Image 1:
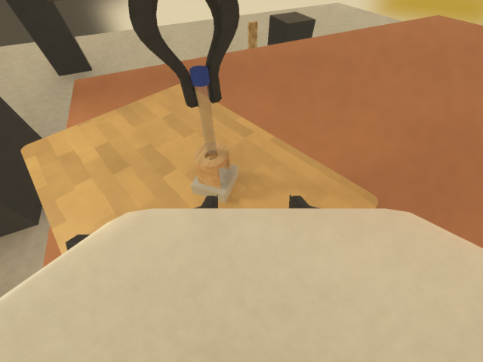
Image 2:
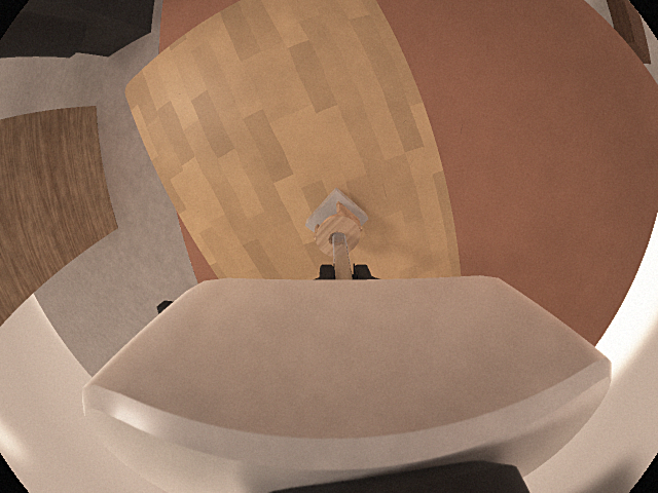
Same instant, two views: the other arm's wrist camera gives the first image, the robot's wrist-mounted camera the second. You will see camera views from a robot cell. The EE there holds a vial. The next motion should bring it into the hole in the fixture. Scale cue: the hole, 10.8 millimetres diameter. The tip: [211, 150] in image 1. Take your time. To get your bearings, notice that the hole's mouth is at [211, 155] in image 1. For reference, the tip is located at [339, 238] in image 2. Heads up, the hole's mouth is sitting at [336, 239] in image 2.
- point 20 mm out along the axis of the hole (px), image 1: [208, 138]
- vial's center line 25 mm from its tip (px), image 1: [207, 127]
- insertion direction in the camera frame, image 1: [0.01, 0.62, 0.78]
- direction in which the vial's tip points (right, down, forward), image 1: [0.00, 0.63, 0.78]
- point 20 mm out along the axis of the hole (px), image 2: [337, 252]
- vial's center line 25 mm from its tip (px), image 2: [341, 254]
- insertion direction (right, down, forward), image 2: [0.00, -0.45, 0.89]
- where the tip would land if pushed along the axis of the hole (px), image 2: [338, 236]
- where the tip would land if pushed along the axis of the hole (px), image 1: [211, 152]

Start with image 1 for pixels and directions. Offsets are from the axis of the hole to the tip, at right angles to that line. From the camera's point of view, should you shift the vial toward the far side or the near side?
The near side

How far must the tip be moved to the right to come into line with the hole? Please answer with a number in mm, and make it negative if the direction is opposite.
-0.9

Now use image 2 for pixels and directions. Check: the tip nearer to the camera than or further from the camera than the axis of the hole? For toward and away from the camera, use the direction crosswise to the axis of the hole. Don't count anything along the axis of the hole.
nearer
